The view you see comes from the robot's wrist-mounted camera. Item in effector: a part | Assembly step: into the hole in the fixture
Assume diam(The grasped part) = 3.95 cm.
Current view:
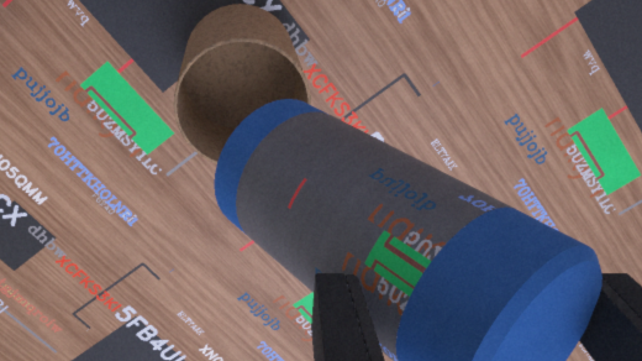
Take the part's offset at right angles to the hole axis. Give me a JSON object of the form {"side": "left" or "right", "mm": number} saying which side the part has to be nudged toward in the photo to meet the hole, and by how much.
{"side": "left", "mm": 6.8}

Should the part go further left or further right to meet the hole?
left

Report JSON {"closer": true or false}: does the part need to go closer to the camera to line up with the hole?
{"closer": false}

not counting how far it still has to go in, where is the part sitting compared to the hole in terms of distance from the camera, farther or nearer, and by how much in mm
nearer, 1.4 mm

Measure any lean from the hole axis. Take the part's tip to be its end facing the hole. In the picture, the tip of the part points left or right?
left

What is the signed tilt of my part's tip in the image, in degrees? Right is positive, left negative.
-33°

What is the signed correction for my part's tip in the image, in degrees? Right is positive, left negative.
33°

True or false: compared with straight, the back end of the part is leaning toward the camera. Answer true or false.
false

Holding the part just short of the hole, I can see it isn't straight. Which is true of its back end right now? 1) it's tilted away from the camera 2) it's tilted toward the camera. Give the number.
1

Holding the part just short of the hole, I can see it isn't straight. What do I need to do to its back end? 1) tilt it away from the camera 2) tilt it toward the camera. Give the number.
2
